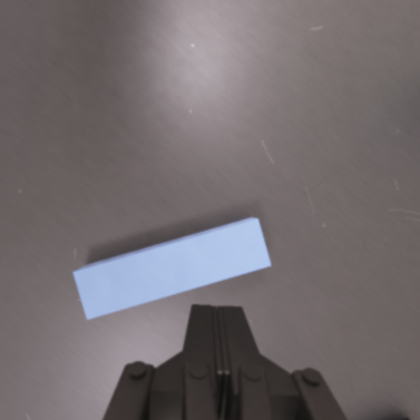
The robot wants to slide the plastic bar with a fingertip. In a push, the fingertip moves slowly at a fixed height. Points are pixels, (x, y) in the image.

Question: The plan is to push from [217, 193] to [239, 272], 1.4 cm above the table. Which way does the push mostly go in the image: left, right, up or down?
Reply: down

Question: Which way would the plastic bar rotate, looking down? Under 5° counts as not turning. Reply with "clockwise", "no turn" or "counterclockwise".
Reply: clockwise
